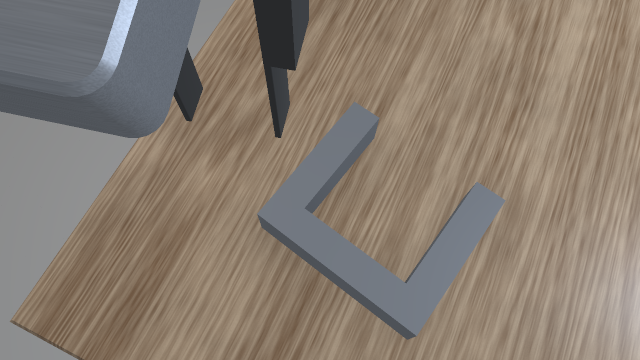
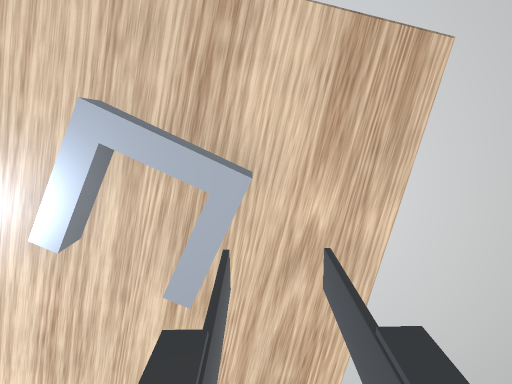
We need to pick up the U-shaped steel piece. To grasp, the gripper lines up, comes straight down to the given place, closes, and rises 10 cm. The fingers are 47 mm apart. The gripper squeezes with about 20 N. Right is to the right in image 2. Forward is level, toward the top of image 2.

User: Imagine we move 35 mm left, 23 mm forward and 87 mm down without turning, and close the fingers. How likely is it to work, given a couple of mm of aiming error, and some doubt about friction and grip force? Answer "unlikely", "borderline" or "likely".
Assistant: borderline
